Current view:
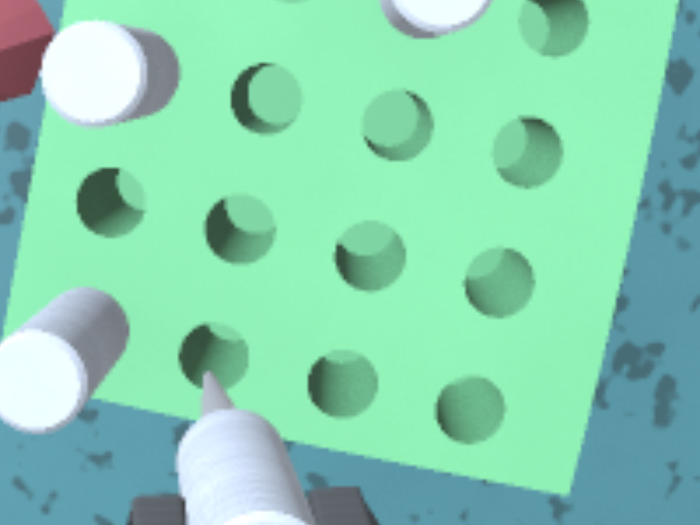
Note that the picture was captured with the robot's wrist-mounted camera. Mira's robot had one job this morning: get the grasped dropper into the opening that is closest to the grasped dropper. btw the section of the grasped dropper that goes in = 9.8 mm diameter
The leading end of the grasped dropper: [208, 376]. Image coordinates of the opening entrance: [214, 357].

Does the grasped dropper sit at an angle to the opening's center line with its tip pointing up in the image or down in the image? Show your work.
Tip at [208, 376]
50 mm back along its center line: [229, 454]
If it were straight, that would be at [180, 443]
The difference has a component of 10.9 px down in the image
At about 6.42 px/mm, that's 10.9 / 6.42 = 1.7 mm
Its back end leans asin(1.7 / 50) = 2° that way, so its tip points up in the image
Answer: up
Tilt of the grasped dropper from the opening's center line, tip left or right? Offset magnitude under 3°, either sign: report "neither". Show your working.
Tip at [208, 376]
50 mm back along its center line: [229, 454]
If it were straight, that would be at [180, 443]
The difference has a component of 49.1 px right
At about 6.65 px/mm, that's 49.1 / 6.65 = 7.4 mm
Its back end leans asin(7.4 / 50) = 9° that way, so its tip points left
Answer: left
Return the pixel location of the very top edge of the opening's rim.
[214, 322]
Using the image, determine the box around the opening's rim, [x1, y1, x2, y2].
[179, 322, 249, 391]
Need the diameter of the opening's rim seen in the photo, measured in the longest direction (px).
70 px
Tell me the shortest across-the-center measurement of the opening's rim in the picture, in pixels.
68 px
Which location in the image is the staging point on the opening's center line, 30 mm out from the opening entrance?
[199, 391]
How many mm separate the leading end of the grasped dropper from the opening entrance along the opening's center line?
Can't tell exactly when looking along the axis: about 0 to 10 mm. A side view would settle it.
